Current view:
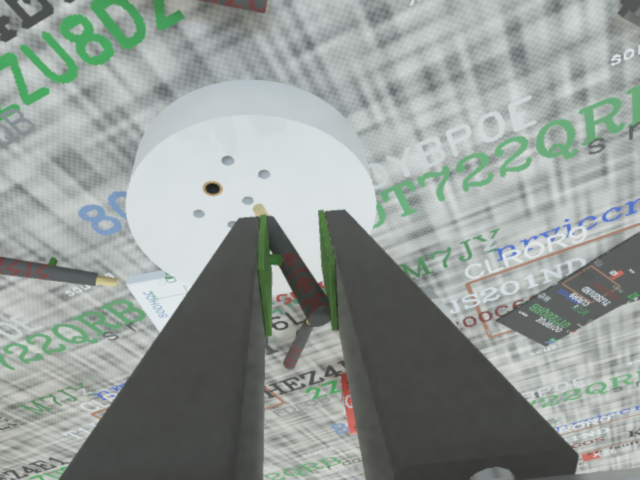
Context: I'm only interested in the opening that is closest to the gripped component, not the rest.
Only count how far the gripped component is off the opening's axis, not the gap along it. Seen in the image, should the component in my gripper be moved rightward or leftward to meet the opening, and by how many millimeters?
Rightward, 2.1 mm

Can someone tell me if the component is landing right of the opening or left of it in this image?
It's landing left of it.

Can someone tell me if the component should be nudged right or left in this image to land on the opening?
It should be nudged right.

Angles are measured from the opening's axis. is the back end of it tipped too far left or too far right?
right

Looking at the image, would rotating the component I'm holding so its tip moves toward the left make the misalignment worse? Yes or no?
Yes

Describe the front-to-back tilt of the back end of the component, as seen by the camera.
Leaning toward the camera

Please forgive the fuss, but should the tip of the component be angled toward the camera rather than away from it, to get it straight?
Yes
